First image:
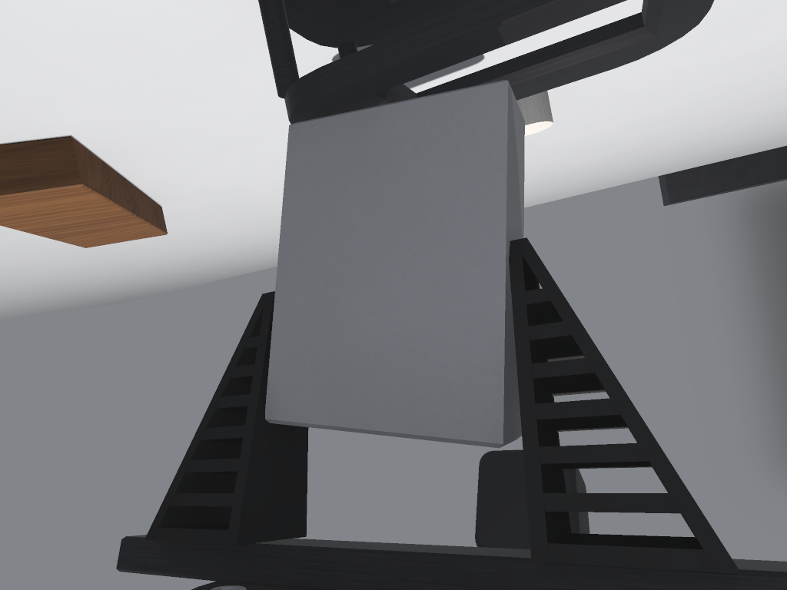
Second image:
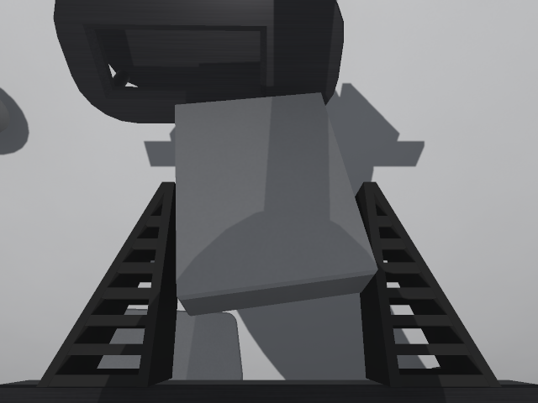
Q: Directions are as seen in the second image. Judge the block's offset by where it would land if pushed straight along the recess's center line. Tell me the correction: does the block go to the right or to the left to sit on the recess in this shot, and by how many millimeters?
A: To the left, 23.6 millimeters
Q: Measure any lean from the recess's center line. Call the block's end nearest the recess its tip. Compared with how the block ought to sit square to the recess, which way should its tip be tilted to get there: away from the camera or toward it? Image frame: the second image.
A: Away from the camera
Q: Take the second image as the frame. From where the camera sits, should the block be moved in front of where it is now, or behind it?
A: in front
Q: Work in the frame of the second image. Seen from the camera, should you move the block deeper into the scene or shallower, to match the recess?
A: Shallower
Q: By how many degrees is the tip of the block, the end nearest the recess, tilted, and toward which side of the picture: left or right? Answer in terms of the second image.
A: 13° to the left
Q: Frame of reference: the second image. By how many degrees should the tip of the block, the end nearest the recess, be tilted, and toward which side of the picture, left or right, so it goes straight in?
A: 13° to the right
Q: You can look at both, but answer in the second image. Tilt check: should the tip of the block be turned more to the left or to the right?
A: right
